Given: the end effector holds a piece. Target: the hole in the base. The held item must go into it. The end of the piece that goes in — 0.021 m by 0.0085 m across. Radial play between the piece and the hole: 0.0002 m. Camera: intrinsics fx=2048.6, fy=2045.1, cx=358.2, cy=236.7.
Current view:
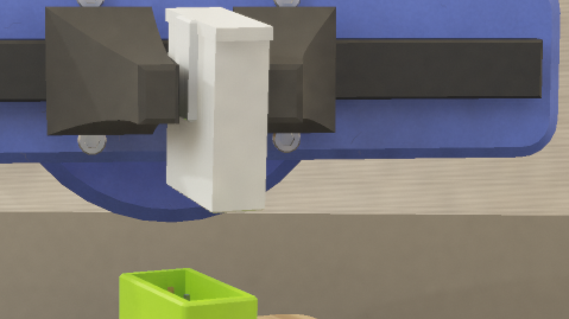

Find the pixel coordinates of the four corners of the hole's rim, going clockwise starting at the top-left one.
[131, 274], [185, 269], [245, 295], [188, 301]

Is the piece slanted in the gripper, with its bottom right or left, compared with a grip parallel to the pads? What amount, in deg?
1° left

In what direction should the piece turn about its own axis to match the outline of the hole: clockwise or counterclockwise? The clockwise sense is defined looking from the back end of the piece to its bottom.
counterclockwise

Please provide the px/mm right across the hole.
6.7

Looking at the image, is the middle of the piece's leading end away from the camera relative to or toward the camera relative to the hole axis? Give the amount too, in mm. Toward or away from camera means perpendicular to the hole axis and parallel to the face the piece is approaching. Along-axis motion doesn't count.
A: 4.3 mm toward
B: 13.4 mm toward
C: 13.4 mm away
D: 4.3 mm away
C

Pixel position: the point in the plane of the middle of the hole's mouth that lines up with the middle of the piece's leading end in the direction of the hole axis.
[214, 267]

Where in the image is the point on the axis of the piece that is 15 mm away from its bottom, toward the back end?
[216, 102]

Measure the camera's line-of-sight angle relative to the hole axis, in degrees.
78

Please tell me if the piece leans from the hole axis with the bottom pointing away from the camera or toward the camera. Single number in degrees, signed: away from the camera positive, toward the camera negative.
3

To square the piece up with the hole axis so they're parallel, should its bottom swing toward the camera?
yes

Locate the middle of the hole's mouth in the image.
[186, 284]

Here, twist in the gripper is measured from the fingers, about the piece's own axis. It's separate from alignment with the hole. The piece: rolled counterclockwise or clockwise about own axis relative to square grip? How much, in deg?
14° counterclockwise

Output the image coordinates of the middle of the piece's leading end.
[214, 197]

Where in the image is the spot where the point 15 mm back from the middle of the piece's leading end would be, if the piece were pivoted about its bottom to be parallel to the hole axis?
[214, 101]

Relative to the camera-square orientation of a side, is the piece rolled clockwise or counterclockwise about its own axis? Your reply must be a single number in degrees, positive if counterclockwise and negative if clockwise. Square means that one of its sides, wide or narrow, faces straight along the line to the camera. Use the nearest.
20
